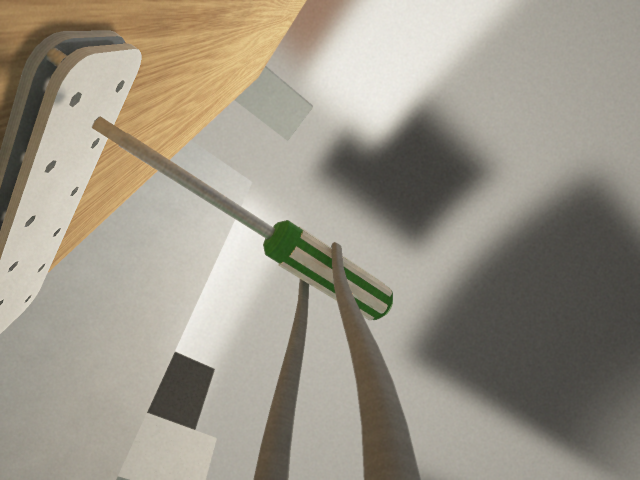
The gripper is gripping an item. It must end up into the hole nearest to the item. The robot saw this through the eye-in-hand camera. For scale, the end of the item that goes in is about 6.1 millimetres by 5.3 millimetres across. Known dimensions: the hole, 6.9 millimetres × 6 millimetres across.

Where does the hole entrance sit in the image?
(75, 99)
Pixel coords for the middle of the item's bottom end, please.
(96, 122)
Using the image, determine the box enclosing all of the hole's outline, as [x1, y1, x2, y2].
[69, 91, 81, 107]
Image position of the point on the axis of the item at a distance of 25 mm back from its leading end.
(161, 163)
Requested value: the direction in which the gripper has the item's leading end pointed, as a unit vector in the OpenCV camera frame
[-0.78, -0.52, -0.34]
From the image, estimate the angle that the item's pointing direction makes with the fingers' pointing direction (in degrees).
90
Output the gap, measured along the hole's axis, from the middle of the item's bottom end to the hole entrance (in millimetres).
10.3
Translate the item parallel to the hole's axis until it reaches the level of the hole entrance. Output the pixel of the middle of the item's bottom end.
(66, 103)
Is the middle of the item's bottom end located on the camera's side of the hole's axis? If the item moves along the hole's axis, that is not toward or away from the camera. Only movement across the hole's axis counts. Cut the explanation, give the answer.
yes
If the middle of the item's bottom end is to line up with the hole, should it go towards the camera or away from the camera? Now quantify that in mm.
3.7 mm away
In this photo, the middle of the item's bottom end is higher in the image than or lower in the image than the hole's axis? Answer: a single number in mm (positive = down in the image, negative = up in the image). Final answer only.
2.9
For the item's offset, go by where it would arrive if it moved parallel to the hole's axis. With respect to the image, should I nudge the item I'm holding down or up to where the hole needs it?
up
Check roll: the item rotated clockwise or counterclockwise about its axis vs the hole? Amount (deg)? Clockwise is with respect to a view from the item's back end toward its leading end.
Can't tell exactly from this view: somewhere between 6° clockwise and 22° counterclockwise. A closer look or another angle would help.
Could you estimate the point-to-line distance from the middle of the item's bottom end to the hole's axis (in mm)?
4.7
